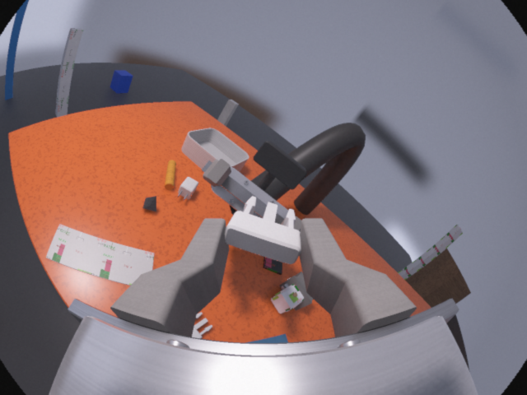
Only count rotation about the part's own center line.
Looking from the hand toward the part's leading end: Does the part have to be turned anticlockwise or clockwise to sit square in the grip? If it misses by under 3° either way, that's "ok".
Anticlockwise
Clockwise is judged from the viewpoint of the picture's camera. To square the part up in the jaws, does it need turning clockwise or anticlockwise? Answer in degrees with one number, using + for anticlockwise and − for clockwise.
17
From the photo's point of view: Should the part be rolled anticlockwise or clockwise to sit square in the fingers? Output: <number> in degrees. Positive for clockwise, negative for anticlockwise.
-17
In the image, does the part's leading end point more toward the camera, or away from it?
Away
